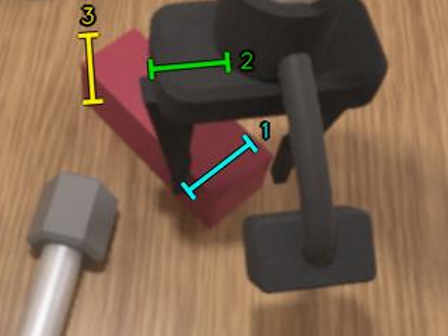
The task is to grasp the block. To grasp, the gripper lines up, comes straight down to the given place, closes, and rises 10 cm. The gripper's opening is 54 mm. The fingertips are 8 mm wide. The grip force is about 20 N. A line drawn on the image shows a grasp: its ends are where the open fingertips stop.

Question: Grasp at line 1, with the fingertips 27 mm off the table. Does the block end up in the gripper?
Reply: Yes.
